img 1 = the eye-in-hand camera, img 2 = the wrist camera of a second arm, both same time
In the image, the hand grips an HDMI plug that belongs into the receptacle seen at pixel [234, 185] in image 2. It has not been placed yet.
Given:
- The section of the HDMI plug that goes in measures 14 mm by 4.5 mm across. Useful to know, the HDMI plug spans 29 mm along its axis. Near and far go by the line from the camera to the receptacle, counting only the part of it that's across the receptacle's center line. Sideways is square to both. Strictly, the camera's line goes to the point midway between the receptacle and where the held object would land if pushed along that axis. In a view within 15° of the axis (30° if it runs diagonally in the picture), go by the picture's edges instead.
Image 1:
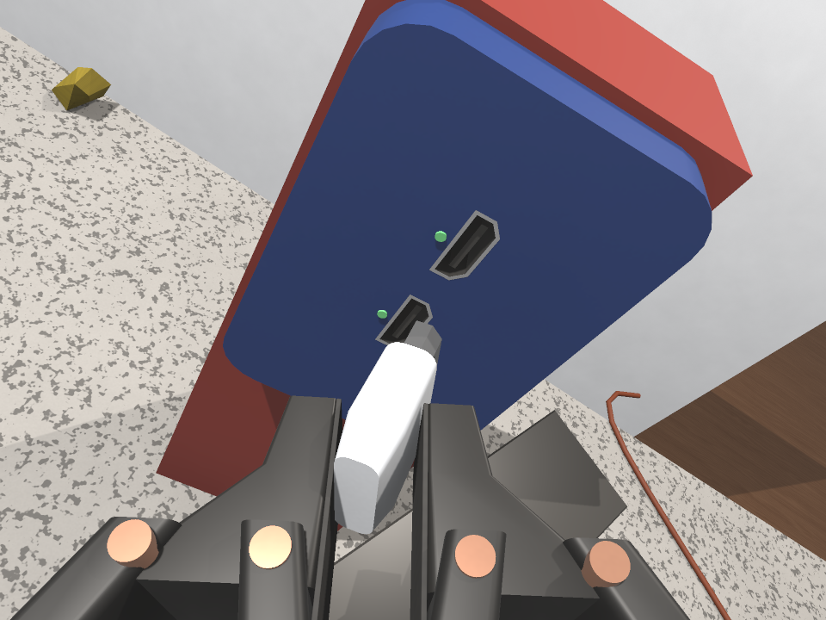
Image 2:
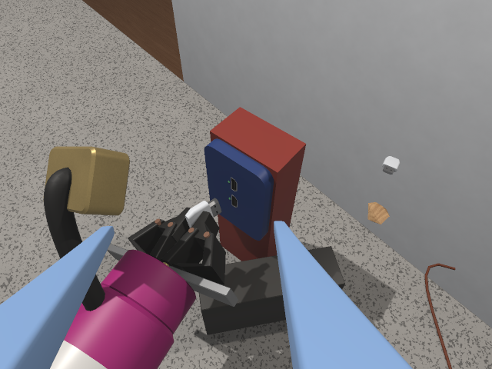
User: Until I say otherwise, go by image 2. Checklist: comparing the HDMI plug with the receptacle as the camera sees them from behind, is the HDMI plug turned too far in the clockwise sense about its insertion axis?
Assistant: No
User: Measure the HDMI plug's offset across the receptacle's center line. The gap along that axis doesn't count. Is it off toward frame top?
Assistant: No
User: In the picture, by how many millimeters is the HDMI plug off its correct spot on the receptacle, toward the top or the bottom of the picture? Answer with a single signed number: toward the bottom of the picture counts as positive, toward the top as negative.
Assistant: +3.6 mm
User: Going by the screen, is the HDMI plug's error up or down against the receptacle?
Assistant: The error is down on the screen.
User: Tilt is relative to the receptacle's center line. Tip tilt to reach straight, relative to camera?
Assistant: 3.9° away from the camera.
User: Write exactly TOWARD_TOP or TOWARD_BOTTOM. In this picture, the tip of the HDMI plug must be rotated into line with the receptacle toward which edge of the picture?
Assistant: TOWARD_TOP
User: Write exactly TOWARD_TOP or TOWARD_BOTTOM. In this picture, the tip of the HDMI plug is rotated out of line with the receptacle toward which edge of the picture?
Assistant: TOWARD_BOTTOM
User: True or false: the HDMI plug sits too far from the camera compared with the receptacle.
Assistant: True
